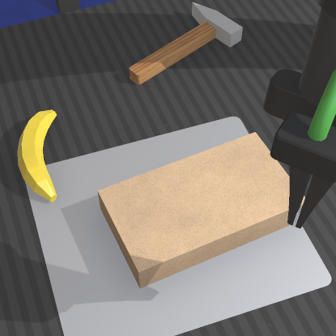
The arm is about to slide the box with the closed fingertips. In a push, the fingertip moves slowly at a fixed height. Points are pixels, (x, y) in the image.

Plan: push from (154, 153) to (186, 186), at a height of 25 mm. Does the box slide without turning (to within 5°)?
Yes
